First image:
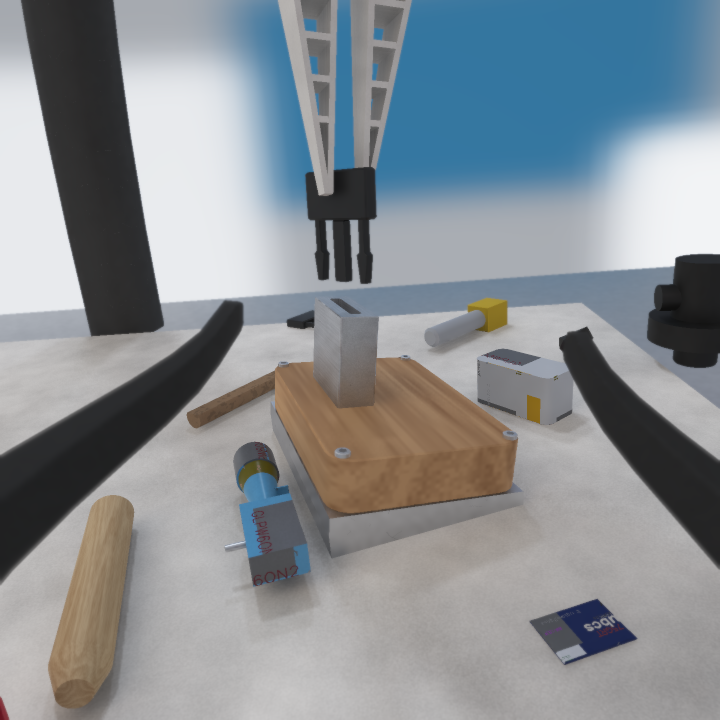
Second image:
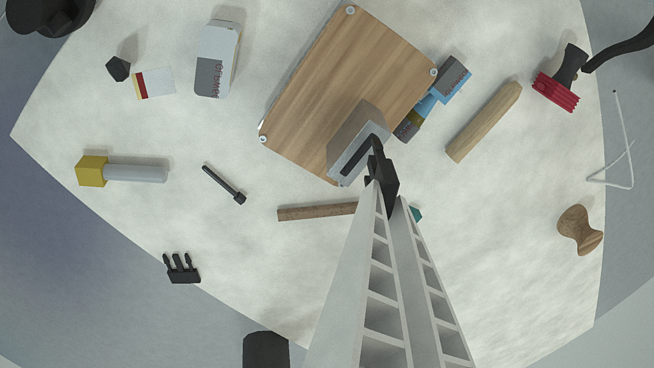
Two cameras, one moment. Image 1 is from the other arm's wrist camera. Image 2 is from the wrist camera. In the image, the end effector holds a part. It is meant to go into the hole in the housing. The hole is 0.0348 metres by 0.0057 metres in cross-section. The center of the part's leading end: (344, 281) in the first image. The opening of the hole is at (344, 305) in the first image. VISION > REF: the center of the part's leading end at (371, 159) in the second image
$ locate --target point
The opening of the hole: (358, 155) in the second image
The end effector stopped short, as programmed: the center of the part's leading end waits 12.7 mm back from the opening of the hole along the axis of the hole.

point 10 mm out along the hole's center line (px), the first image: (345, 284)
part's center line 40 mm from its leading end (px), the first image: (339, 189)
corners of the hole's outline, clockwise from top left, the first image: (329, 298), (340, 298), (362, 313), (350, 314)
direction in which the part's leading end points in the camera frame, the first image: [0.04, 0.96, 0.27]
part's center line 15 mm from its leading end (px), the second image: (375, 173)
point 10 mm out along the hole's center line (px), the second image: (359, 163)
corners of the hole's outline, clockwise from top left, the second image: (371, 132), (379, 136), (346, 177), (338, 173)
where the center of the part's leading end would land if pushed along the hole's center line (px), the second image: (368, 149)
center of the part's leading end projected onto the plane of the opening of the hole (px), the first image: (343, 309)
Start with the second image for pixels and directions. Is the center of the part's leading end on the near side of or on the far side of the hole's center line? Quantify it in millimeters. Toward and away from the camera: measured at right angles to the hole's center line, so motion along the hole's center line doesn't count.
near side, 2.4 mm
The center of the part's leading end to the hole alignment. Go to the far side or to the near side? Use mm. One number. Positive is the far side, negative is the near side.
2.4
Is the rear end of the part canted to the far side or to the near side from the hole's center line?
far side
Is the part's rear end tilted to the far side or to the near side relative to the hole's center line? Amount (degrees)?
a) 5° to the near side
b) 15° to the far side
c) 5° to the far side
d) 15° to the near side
c
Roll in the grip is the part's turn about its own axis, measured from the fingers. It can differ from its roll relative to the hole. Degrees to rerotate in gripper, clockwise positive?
+29°
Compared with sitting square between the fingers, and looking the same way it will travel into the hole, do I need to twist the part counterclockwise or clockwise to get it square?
clockwise
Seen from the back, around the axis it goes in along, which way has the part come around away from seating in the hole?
Counterclockwise
